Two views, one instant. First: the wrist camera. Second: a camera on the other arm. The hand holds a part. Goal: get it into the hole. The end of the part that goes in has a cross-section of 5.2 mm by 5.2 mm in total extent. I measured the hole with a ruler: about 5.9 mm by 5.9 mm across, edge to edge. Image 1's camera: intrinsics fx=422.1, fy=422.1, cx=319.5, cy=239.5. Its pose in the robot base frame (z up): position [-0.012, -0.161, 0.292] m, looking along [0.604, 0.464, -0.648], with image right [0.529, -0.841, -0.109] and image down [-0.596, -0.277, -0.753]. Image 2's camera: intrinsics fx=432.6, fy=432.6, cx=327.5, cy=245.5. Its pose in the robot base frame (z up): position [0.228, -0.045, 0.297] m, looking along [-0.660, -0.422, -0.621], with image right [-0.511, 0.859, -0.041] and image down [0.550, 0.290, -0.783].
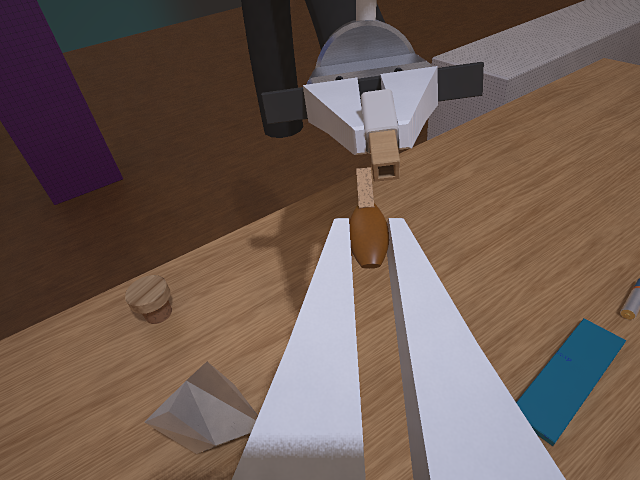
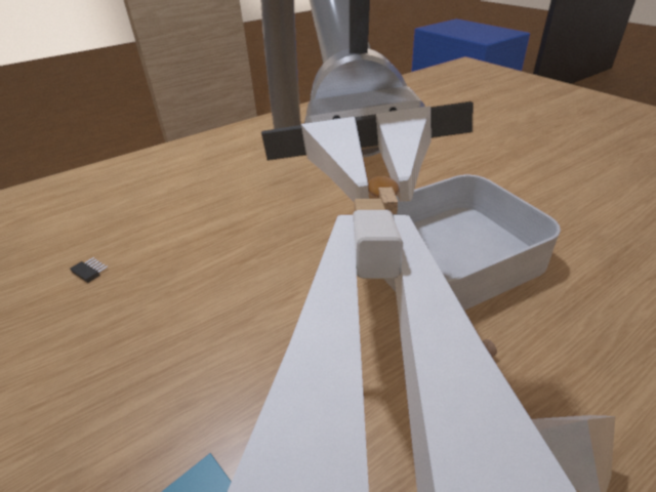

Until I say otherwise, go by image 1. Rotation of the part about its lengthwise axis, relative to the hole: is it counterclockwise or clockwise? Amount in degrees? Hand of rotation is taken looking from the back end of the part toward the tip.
2° clockwise
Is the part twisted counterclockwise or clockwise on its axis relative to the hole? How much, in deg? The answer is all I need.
2° clockwise
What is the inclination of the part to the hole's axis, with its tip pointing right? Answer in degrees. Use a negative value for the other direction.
1
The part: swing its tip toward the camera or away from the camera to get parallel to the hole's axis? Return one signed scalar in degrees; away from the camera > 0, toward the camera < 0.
0
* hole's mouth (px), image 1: (386, 171)
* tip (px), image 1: (363, 172)
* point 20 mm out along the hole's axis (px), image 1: (392, 214)
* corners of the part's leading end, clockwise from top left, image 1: (356, 168), (370, 167), (370, 177), (356, 178)
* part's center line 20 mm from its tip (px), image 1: (367, 215)
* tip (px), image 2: (390, 208)
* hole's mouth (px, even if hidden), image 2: (367, 211)
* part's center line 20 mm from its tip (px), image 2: (384, 192)
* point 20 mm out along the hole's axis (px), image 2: (363, 195)
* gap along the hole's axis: 0.2 mm
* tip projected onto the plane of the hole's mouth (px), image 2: (390, 208)
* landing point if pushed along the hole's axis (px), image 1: (363, 172)
